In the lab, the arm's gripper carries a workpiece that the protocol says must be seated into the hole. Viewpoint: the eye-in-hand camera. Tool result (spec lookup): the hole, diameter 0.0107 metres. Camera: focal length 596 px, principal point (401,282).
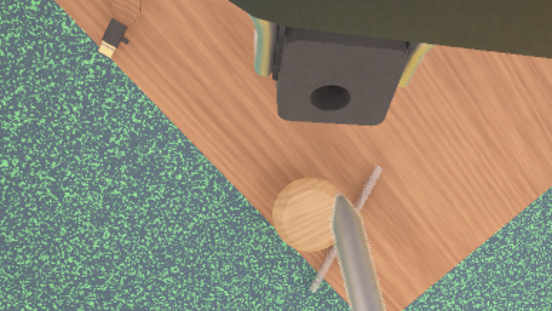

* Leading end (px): (339,194)
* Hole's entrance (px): (330,98)
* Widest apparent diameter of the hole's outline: 41 px
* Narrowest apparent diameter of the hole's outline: 26 px
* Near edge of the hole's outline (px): (329,85)
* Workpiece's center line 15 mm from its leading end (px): (353,249)
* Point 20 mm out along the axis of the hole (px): (336,165)
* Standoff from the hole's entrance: 28.6 mm
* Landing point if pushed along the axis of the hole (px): (331,96)

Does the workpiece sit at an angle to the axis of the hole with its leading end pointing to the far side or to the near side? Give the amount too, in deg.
0°

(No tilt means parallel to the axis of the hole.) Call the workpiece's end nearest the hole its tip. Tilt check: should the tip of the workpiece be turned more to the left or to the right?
right
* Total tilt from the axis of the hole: 8°
